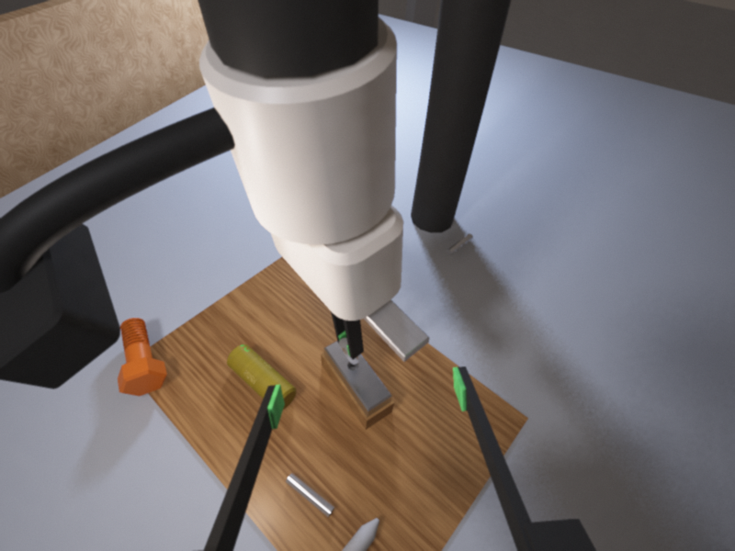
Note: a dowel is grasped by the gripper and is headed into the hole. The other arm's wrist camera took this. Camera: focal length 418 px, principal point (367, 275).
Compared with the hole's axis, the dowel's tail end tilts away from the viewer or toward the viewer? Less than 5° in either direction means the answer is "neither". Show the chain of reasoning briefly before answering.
Lower end at (354, 359)
30 mm back along its center line: (346, 347)
If it were straight, that would be at (355, 339)
The difference has a component of 7.1 px toward the viewer
At about 1.19 px/mm, that's 7.1 / 1.19 = 6.0 mm
Its tail end leans asin(6.0 / 30) = 12° that way, so its lower end points away from the viewer
Final answer: Toward

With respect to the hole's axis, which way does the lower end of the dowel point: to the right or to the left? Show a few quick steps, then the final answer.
Lower end at (354, 359)
30 mm back along its center line: (346, 347)
If it were straight, that would be at (355, 339)
The difference has a component of 8.0 px to the left
At about 1.37 px/mm, that's 8.0 / 1.37 = 5.8 mm
Its tail end leans asin(5.8 / 30) = 11° that way, so its lower end points to the right
Final answer: Right

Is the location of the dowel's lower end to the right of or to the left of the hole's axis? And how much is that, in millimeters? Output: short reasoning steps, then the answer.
Lower end at (354, 359), hole at (353, 365)
Gap along the axis ≈ 8.9 mm
Pushed straight in, it lands at (353, 365)
Its miss has a component of 0.7 px to the right
Scale that way ≈ 1.24 px/mm
Offset = 0.7 / 1.24 = 0.6 mm
Final answer: Right, 0.6 mm
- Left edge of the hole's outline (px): (347, 365)
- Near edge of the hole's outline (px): (352, 370)
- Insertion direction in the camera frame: [-0.05, 0.64, 0.76]
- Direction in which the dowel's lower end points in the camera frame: [0.15, 0.48, 0.87]
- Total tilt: 16°
